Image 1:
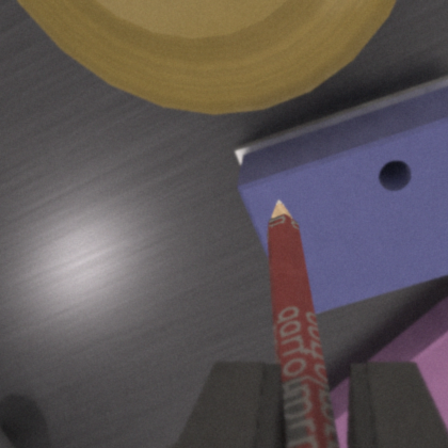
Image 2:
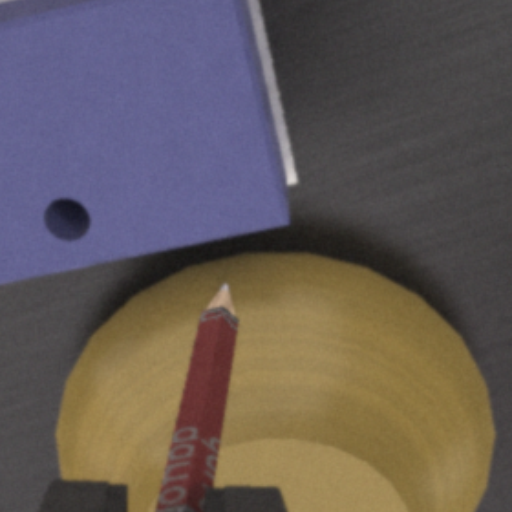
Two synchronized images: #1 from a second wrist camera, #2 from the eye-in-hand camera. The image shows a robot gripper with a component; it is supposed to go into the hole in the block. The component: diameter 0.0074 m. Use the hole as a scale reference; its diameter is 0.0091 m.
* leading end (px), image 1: (279, 201)
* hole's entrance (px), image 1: (395, 175)
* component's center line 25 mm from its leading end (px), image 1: (285, 253)
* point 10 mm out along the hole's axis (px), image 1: (402, 190)
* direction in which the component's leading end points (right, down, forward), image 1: [-0.11, -0.50, 0.86]
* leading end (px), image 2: (225, 285)
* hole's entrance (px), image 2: (67, 219)
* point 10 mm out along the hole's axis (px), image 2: (57, 241)
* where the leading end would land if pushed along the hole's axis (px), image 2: (228, 241)
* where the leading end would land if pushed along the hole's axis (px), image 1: (279, 172)
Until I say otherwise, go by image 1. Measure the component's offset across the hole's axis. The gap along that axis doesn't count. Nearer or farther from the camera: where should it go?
farther
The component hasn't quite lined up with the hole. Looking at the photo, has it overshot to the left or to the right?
It has overshot to the left.
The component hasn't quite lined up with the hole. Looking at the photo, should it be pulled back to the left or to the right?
It should be pulled back to the right.
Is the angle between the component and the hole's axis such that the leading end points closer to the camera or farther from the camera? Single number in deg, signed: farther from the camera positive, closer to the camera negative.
-1
